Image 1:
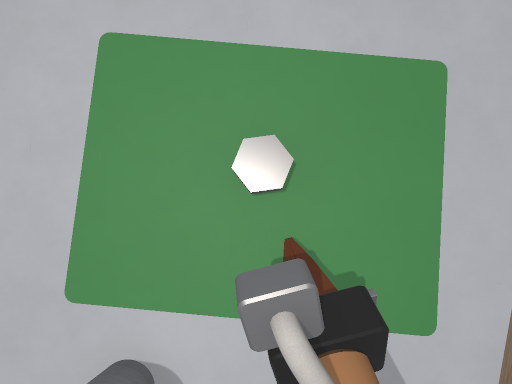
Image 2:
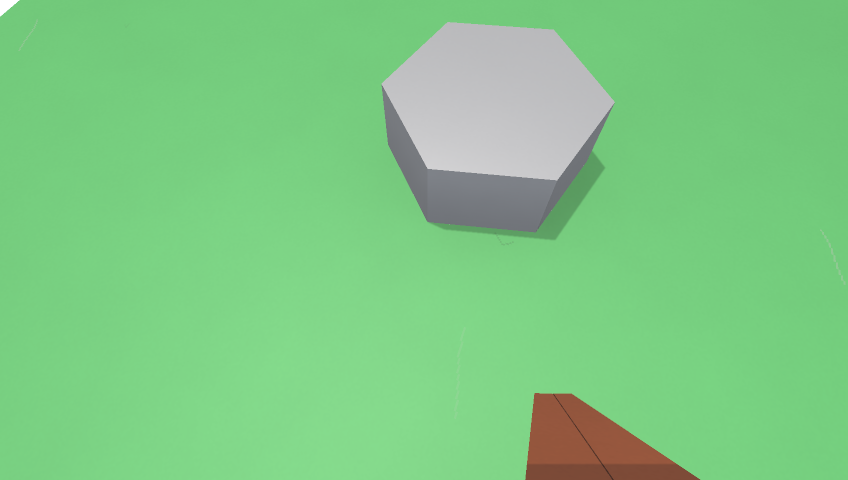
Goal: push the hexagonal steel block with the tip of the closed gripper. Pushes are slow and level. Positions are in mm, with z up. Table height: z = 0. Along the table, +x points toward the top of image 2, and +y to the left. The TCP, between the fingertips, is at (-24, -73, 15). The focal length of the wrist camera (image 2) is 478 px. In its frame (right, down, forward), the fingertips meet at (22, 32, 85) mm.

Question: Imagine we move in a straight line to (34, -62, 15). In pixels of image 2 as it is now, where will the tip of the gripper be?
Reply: (469, 159)

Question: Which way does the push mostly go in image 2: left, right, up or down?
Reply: up

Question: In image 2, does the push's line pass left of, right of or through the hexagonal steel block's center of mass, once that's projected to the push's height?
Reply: Left of it

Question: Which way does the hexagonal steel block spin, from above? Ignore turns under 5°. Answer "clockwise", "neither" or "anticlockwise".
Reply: clockwise
